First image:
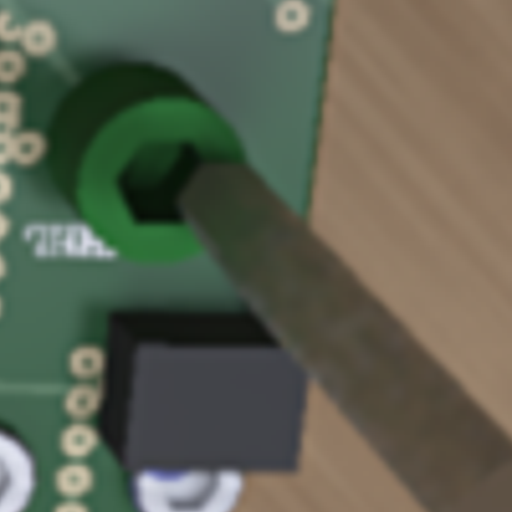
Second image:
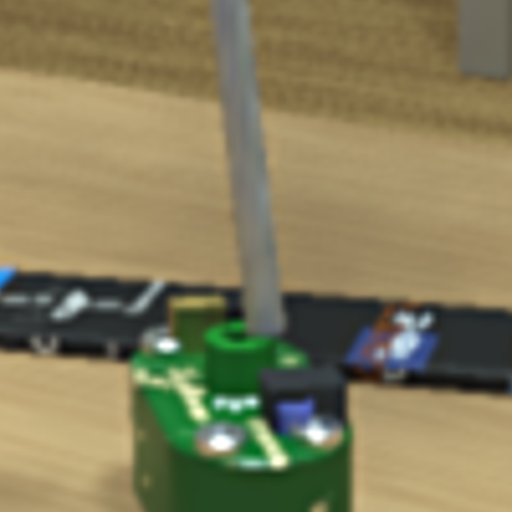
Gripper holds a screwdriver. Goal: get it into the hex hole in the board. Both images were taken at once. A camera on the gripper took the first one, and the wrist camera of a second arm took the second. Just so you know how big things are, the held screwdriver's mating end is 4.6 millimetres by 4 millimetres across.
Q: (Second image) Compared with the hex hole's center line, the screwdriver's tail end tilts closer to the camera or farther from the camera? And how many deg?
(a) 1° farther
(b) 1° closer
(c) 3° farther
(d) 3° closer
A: c
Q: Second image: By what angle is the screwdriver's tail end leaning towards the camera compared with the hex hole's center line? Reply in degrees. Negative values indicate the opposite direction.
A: -3
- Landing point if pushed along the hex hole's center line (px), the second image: x=266, y=336
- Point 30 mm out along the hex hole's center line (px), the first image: x=351, y=393
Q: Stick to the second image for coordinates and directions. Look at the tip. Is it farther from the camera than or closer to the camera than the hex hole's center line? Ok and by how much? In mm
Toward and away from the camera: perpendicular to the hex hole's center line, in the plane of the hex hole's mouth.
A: 0.2 mm closer
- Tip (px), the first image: x=221, y=201
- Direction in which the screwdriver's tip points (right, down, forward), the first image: [-0.01, -0.23, 0.97]
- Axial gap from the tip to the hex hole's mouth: 0.4 mm
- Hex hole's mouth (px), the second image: x=240, y=335
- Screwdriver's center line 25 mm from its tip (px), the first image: x=342, y=334
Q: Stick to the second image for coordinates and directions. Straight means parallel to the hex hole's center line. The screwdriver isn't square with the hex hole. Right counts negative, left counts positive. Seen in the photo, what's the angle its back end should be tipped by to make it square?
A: -5°
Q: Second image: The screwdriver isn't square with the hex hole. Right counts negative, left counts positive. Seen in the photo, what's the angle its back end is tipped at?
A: 5°
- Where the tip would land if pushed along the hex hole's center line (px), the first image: x=219, y=198
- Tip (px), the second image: x=266, y=333
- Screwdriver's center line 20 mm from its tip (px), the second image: x=248, y=173
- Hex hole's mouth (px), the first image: x=163, y=182
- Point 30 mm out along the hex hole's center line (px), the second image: x=236, y=96
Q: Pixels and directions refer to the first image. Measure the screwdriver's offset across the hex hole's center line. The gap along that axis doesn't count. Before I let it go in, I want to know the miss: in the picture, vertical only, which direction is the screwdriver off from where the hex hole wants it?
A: Down
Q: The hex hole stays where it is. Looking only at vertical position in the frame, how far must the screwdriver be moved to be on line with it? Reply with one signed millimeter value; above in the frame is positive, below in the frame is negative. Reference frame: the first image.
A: +1.0 mm
